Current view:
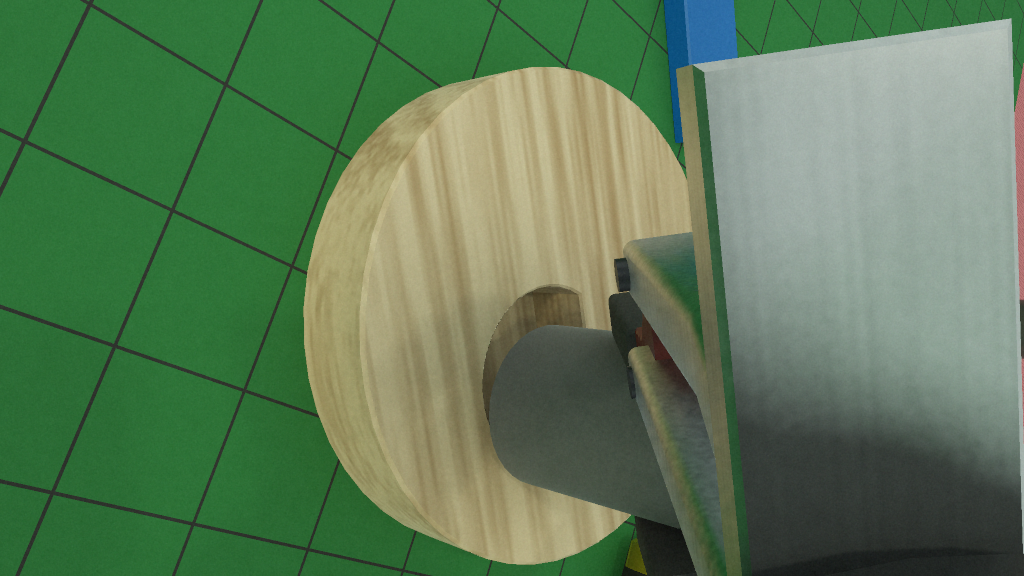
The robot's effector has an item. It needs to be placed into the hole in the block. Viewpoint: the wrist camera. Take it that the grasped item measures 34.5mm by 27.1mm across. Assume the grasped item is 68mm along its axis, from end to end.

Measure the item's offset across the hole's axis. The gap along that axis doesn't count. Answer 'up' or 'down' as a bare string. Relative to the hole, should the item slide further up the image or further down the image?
up
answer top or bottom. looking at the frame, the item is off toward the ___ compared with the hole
bottom
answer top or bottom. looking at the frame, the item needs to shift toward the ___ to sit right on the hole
top
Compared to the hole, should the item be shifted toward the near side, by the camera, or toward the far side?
Toward the far side, 1.9 mm.
